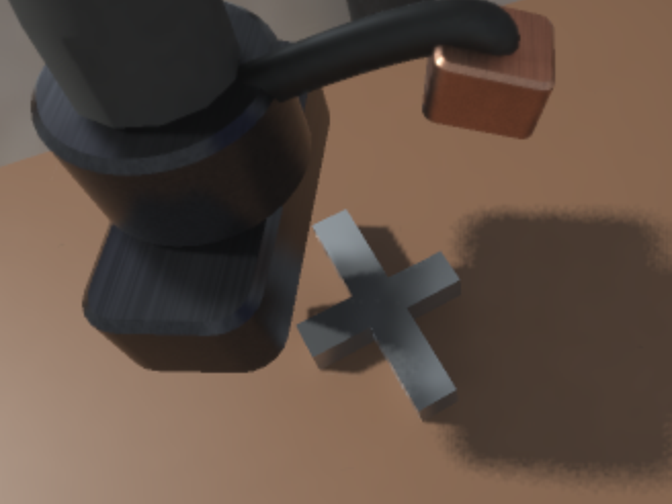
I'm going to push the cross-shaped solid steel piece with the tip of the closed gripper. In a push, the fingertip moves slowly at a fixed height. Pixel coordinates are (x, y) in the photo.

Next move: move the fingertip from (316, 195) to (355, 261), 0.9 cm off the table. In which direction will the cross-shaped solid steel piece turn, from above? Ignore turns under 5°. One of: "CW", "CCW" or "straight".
straight
